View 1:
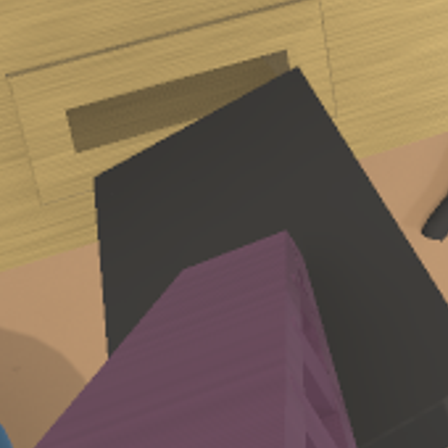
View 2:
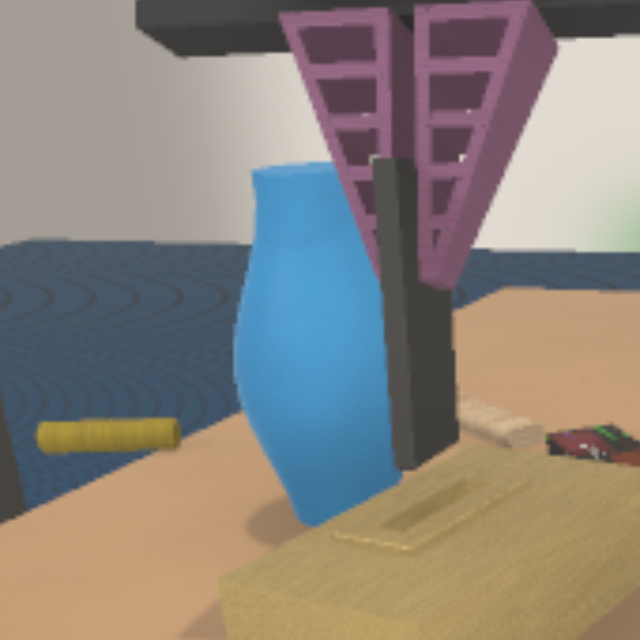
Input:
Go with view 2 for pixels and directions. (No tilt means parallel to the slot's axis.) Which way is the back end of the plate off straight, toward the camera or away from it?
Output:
Away from the camera, by 6.8°.
